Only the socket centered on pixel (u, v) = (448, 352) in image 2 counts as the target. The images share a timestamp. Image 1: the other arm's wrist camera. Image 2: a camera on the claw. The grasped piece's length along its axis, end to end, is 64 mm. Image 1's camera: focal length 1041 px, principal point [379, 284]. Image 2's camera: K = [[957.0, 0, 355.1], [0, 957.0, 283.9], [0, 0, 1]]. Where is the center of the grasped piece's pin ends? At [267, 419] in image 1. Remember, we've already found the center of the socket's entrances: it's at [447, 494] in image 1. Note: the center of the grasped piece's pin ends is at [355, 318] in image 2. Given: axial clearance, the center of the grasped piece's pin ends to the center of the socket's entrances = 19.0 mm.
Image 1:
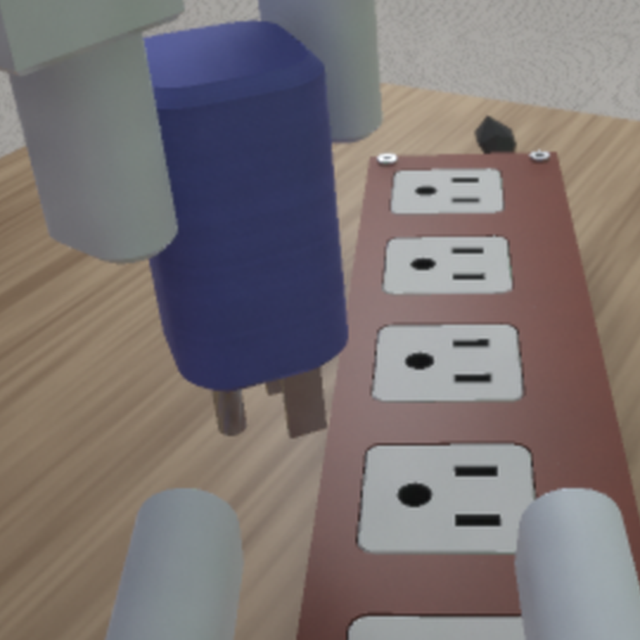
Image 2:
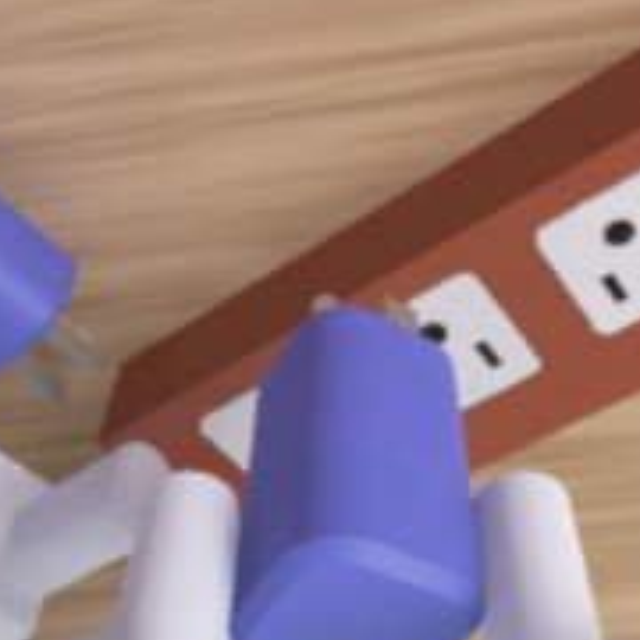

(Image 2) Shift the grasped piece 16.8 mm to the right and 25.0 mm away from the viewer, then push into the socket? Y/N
No. Twist the grasped piece 25° clockwise, as seen from its back end. Then make that move, and guide it straight in.
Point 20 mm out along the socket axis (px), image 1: [446, 404]
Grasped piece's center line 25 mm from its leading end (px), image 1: [248, 292]
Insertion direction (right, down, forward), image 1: [0.05, 0.86, 0.51]
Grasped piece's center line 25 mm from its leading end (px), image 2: [355, 416]
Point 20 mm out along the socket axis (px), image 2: [458, 420]
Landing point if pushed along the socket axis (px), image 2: [354, 258]
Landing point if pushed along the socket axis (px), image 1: [278, 504]
